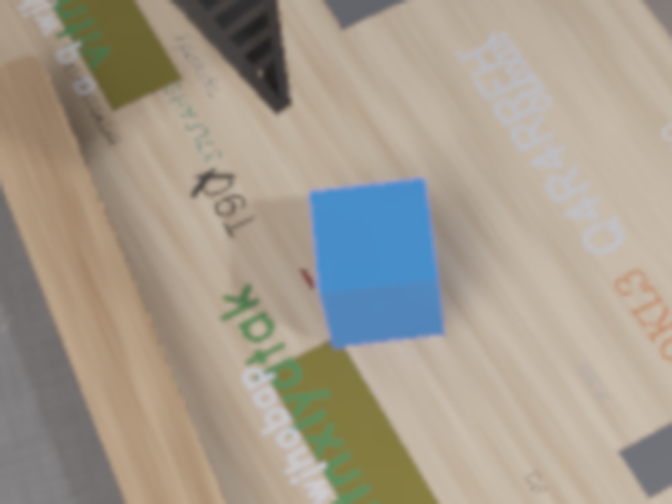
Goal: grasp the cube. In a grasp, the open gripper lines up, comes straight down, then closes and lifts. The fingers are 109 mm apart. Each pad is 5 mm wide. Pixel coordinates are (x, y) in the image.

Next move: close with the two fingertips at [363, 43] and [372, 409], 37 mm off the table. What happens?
The fingers miss it, and close on air.
